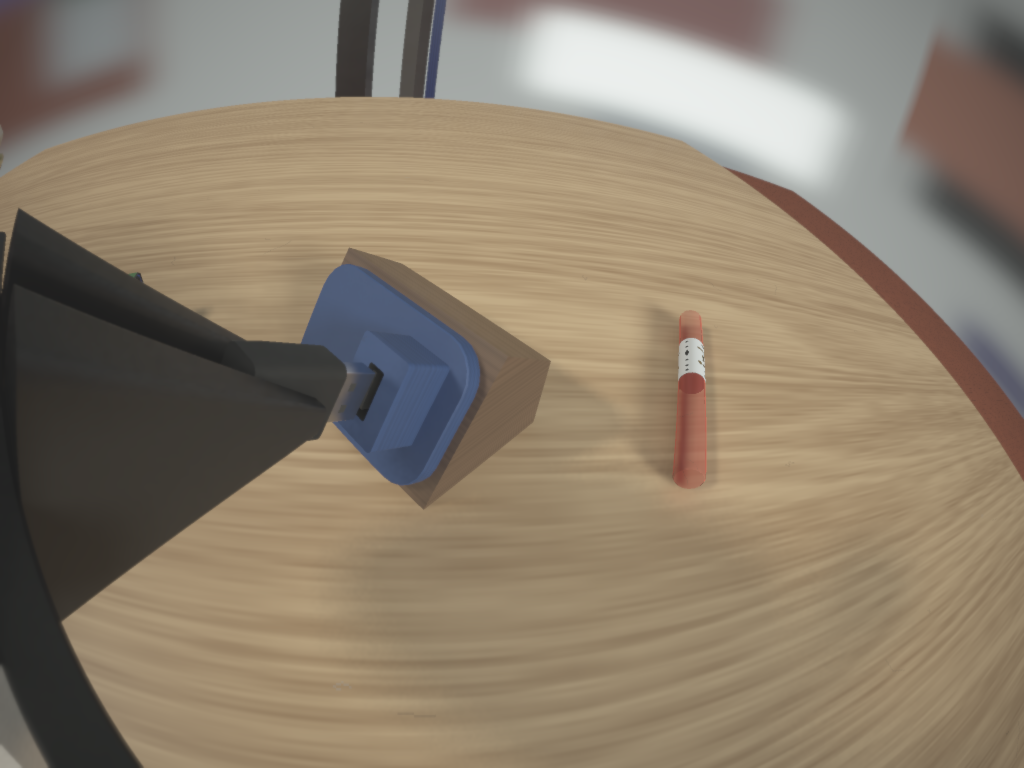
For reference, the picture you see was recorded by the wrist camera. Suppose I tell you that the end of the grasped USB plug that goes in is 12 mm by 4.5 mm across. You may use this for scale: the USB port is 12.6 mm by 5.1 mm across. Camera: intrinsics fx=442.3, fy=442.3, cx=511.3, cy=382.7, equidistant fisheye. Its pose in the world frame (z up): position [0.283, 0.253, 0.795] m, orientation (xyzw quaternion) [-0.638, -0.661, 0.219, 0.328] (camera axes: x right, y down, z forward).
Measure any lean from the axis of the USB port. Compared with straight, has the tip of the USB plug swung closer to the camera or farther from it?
farther

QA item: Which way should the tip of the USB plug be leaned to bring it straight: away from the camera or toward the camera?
The tip should be leaned 7° toward the camera.

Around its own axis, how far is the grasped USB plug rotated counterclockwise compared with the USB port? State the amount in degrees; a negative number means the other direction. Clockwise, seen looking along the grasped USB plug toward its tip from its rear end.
0

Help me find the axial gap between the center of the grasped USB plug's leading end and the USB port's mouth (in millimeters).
1.6 mm

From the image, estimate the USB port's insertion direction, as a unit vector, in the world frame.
[-0.62, 0.57, -0.54]

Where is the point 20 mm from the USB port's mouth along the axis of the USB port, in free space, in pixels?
(291, 393)

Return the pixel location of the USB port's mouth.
(366, 392)

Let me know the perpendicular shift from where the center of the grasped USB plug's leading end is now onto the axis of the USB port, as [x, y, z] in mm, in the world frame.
[0.5, 0.9, 0.3]

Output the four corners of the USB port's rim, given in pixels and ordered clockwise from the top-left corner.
(370, 361), (384, 373), (363, 422), (350, 409)

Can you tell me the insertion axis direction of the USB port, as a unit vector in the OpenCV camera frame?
[0.46, 0.00, 0.89]

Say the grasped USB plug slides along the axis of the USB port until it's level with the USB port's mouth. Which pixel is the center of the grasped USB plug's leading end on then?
(363, 391)

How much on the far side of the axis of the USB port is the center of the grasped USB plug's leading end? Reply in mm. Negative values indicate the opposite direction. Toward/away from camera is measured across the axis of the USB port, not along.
1.0

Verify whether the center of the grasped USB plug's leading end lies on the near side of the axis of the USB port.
no

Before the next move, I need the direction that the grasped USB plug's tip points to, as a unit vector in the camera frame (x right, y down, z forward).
[0.36, -0.01, 0.93]

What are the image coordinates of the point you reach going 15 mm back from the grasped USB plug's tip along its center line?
(308, 393)

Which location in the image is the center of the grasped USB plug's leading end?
(358, 391)

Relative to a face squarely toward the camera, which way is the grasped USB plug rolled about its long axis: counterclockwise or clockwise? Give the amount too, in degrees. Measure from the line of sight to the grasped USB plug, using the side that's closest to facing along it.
clockwise, 35°
